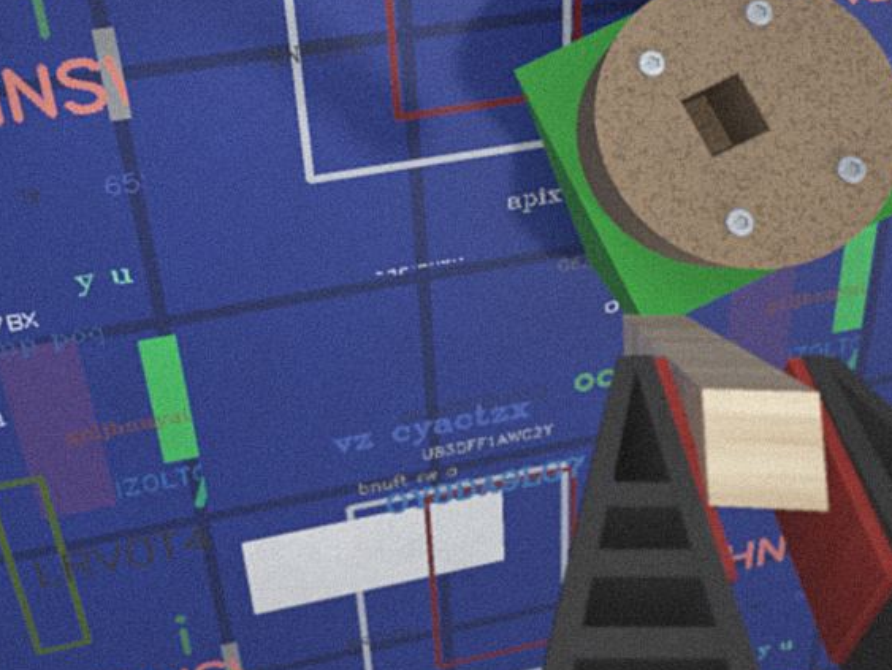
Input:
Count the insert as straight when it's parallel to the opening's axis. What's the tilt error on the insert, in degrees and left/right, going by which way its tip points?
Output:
5° right

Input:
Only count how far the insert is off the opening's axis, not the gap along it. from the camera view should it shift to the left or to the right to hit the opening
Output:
to the right

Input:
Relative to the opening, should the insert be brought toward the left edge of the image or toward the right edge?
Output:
It should be brought toward the right edge.

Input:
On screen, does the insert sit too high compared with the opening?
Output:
No

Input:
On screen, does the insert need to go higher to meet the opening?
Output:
Yes

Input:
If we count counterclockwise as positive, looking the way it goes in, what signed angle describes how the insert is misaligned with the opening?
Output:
-25°

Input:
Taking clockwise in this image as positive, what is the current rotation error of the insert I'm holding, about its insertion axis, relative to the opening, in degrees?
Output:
+25°

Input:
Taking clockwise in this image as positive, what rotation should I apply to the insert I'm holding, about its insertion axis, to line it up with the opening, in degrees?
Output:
-25°

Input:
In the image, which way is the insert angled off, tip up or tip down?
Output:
Tip up
